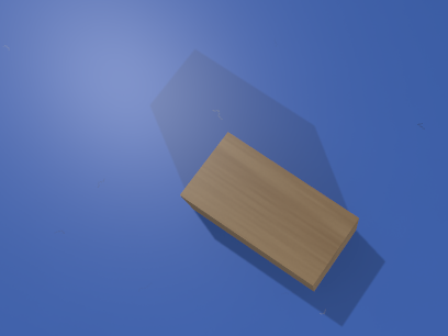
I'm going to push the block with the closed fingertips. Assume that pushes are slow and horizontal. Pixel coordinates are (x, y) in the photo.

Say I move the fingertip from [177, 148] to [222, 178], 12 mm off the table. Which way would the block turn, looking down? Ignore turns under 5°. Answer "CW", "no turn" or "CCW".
no turn
